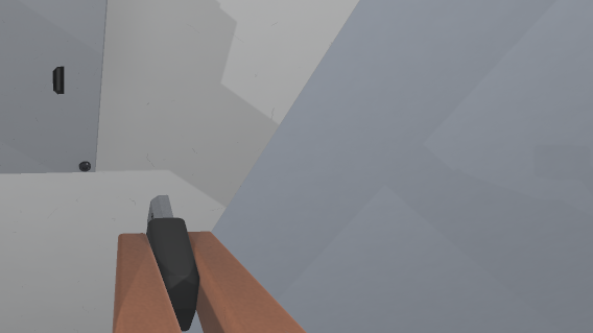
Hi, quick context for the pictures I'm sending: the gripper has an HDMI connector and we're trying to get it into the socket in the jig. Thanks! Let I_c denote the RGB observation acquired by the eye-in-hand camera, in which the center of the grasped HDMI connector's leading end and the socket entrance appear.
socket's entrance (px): (58, 80)
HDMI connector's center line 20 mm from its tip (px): (170, 274)
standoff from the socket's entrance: 78 mm
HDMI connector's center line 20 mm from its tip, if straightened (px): (171, 274)
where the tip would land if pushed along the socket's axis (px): (122, 57)
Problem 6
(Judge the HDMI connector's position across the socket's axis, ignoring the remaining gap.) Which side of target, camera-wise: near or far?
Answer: Near.
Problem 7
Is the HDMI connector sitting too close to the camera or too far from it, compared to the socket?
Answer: Too close
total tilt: 0°
